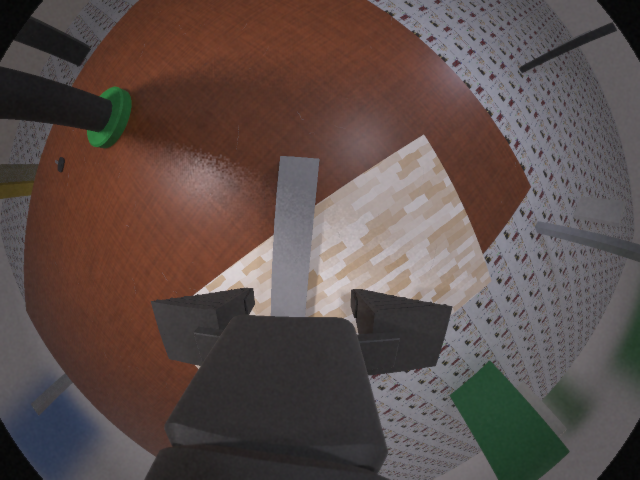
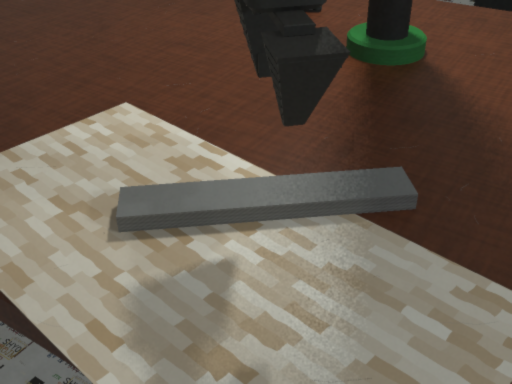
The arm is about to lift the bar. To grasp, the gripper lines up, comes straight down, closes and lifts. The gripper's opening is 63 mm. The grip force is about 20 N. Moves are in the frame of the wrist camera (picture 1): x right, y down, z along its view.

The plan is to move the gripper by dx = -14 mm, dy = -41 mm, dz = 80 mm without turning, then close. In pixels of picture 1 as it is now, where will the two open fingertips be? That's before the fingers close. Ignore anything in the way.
[262, 236] and [326, 236]

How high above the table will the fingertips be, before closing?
8 mm

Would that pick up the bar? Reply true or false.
true

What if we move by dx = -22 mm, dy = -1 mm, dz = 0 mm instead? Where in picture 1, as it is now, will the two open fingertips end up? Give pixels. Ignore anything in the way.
[224, 293] and [317, 296]

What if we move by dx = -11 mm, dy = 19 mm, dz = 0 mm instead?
[241, 321] and [333, 324]

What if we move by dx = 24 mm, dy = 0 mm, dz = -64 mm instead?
[270, 338] and [430, 332]

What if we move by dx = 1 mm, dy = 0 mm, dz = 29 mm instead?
[265, 287] and [346, 288]

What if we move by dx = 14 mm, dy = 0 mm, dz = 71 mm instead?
[289, 278] and [355, 278]

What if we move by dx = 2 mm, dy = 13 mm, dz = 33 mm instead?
[268, 302] and [346, 302]

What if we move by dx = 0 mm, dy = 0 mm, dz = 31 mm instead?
[265, 286] and [345, 287]

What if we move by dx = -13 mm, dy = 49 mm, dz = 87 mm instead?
[267, 320] and [326, 321]
